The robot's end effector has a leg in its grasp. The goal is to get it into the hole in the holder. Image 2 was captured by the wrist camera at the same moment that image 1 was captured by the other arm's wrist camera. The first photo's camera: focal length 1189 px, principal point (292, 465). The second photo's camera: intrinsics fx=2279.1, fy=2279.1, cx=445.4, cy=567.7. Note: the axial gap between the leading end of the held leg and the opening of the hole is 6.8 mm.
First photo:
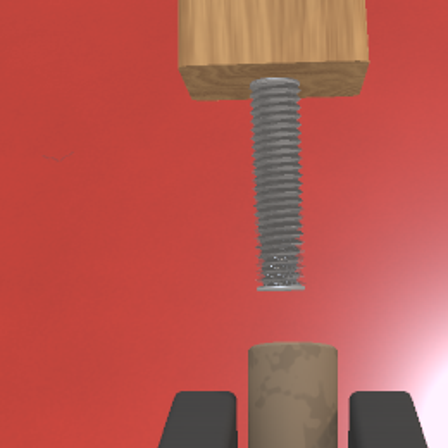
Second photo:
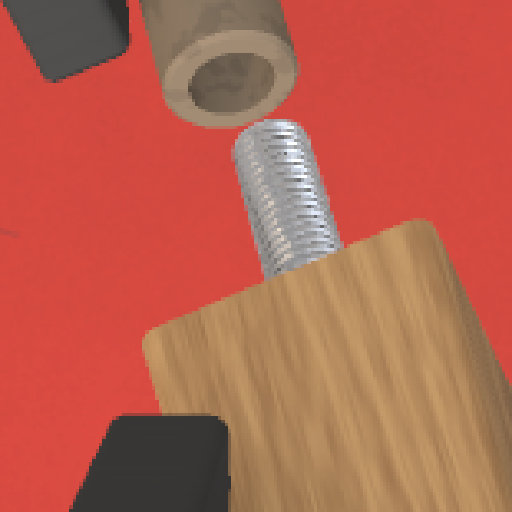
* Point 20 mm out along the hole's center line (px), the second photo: (290, 291)
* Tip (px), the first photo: (280, 290)
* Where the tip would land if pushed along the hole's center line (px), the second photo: (251, 80)
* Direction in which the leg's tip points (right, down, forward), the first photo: [0.03, 0.99, 0.12]
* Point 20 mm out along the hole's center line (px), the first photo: (292, 178)
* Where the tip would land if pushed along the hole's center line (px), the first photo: (280, 348)
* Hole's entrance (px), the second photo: (232, 83)
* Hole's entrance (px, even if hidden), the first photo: (292, 347)
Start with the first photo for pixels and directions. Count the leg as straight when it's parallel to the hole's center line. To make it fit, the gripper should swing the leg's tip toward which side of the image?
Left
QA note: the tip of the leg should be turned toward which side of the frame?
Left
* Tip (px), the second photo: (270, 147)
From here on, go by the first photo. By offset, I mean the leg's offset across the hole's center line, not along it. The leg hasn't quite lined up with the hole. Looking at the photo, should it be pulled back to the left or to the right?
It should be pulled back to the right.
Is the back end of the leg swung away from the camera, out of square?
No
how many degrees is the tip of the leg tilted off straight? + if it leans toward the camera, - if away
-9°
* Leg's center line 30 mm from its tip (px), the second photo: (354, 439)
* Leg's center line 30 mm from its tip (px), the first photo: (273, 26)
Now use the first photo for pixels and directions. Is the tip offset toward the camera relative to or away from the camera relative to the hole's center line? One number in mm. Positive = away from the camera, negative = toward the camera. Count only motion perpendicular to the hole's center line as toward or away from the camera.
0.4
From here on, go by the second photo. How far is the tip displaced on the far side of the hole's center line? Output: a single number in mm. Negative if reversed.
0.2
